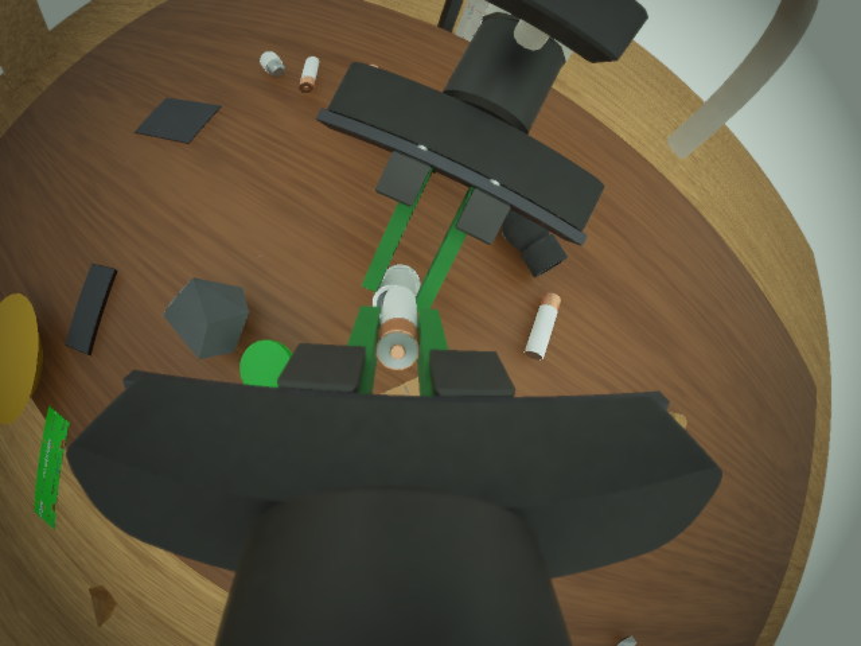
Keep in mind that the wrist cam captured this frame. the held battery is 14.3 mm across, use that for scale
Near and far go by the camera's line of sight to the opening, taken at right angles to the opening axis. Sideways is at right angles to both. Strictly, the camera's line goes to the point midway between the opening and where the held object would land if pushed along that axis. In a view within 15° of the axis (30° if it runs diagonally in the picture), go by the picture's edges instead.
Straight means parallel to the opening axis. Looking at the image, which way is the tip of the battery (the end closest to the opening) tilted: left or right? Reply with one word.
left
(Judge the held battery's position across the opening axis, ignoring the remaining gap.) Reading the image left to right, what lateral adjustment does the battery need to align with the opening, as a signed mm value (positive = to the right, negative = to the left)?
-2.7 mm
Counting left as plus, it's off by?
-2.7 mm
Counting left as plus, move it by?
2.7 mm
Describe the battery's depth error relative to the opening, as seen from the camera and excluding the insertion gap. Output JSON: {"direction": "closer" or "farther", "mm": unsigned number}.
{"direction": "closer", "mm": 3.6}
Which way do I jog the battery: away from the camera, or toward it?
away
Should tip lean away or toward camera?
toward
